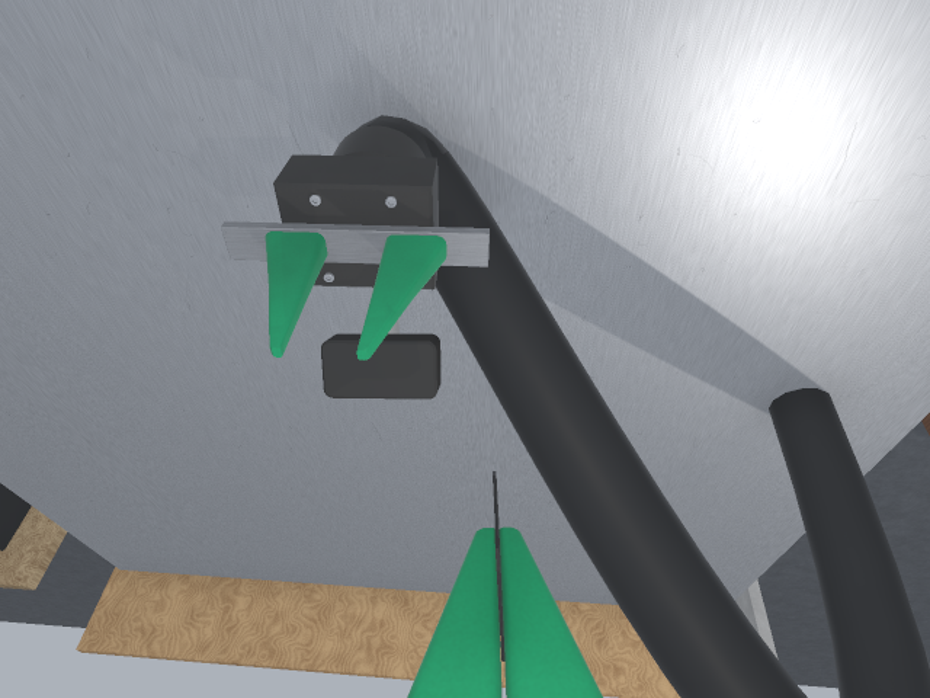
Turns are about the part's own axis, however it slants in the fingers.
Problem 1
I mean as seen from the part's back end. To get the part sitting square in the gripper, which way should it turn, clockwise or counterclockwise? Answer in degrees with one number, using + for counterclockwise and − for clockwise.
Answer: -1
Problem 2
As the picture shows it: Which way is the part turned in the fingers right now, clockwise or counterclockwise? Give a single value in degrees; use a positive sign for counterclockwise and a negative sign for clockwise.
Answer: 1
